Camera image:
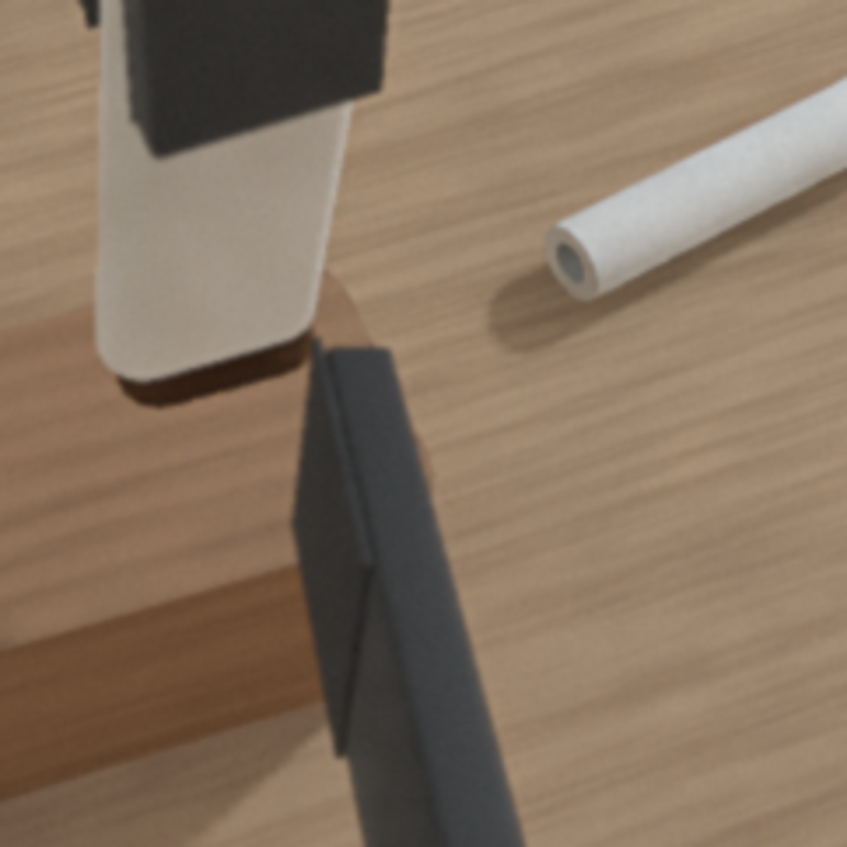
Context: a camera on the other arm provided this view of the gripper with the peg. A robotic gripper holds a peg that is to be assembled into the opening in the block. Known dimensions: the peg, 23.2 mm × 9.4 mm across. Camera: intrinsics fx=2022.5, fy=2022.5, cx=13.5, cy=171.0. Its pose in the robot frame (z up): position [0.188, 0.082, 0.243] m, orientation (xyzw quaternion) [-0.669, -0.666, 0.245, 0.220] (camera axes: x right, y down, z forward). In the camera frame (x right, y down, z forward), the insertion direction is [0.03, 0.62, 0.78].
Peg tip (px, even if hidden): [204, 327]
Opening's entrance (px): [213, 353]
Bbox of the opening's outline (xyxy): [115, 303, 310, 406]
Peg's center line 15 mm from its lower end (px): [213, 246]
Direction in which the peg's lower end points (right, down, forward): [0.02, 0.58, 0.81]
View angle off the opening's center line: 33.4 degrees
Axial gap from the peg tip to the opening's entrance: 28 mm
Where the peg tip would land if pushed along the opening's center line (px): [195, 464]
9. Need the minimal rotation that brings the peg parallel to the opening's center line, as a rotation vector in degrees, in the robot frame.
[1, -3, 0]
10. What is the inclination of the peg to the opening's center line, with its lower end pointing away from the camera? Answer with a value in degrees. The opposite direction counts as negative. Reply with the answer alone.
2.6
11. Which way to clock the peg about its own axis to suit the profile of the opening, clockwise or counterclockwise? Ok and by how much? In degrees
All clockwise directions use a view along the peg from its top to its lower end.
0.6 degrees clockwise
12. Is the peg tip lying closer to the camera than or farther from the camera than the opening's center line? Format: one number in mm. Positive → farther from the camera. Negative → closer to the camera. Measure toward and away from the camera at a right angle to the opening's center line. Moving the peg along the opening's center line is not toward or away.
-15
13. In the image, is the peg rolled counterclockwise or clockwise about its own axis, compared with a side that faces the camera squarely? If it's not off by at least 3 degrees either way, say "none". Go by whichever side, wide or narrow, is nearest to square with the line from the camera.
Counterclockwise
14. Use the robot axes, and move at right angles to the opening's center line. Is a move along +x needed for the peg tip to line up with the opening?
No
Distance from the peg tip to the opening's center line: 15 mm
